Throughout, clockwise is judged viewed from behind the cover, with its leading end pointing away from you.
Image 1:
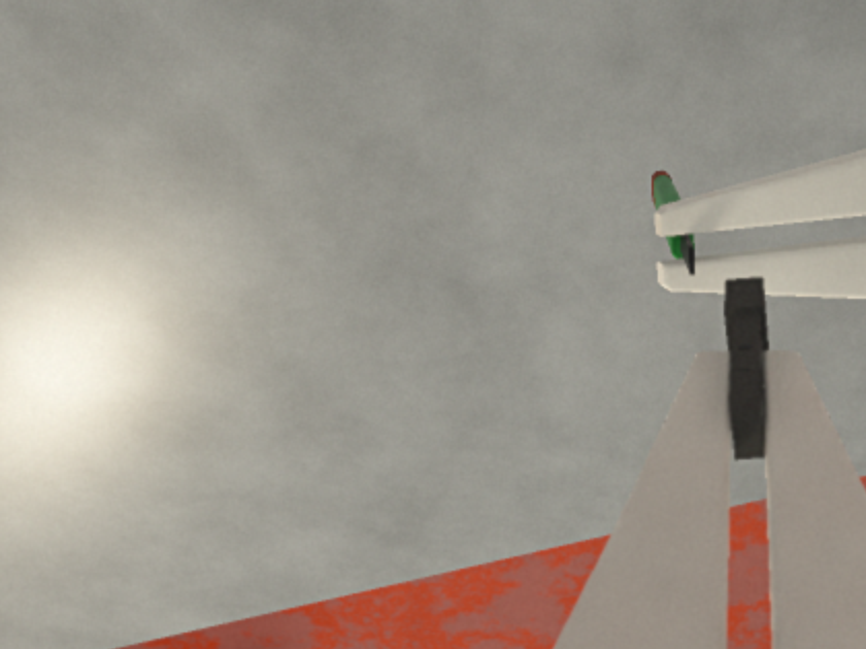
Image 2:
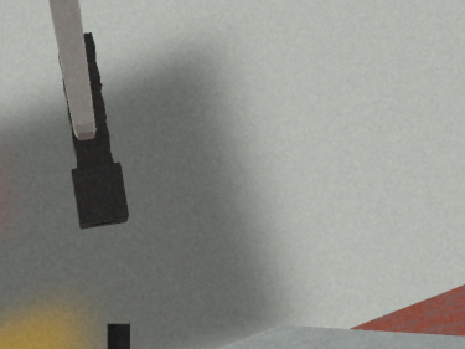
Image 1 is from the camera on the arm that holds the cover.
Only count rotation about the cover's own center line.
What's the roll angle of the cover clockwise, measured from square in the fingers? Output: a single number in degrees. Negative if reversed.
-5
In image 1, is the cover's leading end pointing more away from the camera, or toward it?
Away
